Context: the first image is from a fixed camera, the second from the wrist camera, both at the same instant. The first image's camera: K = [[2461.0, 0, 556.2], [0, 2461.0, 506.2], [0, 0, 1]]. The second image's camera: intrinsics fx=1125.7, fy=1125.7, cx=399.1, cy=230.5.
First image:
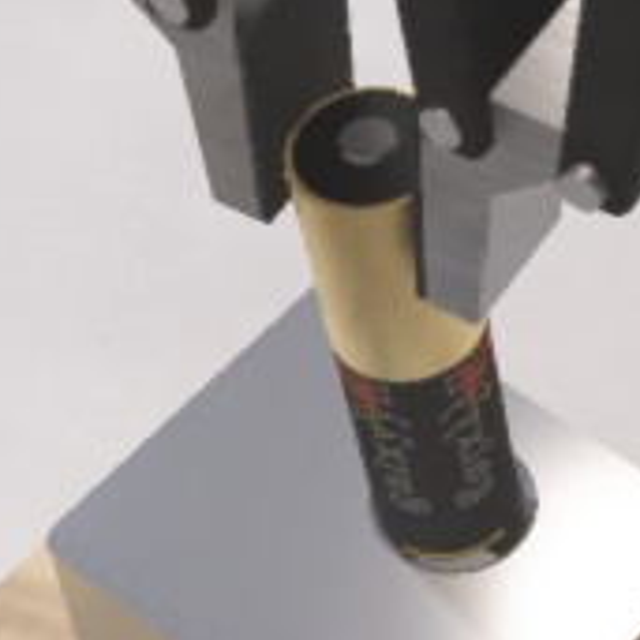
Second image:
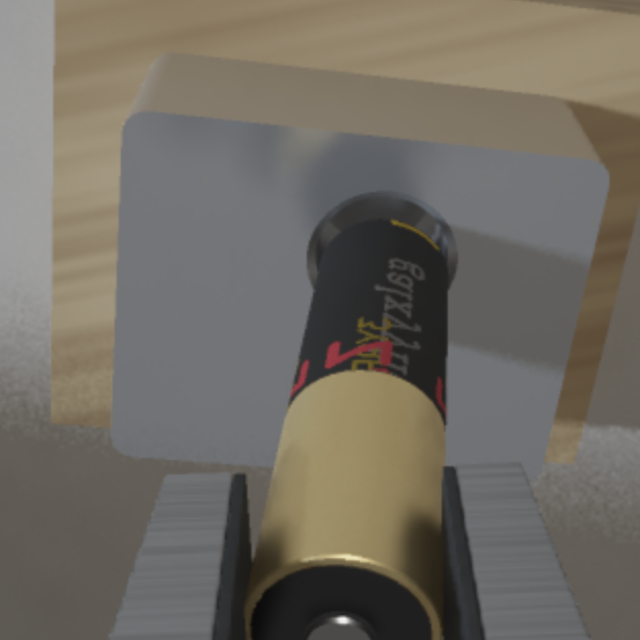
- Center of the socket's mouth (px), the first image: (453, 501)
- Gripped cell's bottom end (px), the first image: (448, 500)
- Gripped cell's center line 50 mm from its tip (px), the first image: (390, 240)
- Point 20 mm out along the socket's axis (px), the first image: (450, 410)
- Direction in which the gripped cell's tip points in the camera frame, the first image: [0.09, 0.57, 0.82]
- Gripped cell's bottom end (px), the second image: (383, 275)
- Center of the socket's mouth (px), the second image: (382, 260)
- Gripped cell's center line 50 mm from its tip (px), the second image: (354, 519)
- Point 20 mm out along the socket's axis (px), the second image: (389, 333)
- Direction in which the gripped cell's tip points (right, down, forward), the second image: [0.05, -0.46, 0.89]
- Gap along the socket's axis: 0.2 cm
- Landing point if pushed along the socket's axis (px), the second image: (382, 269)
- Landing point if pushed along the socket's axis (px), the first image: (448, 509)
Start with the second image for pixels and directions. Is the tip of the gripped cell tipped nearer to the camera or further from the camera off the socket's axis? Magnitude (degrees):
Nearer, 1°
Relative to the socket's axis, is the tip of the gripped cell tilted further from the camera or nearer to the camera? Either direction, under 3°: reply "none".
none
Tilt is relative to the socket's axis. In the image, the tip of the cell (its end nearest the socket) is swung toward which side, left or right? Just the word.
right
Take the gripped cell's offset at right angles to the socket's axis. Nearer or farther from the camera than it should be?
farther
